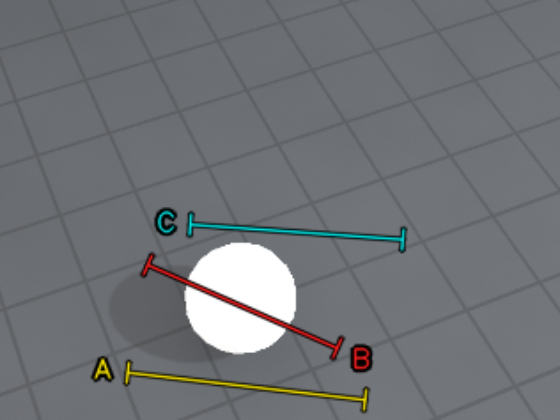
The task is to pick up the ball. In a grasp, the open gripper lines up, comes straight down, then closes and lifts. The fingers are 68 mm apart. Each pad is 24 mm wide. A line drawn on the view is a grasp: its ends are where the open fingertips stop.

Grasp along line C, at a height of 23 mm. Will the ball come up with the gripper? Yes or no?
No
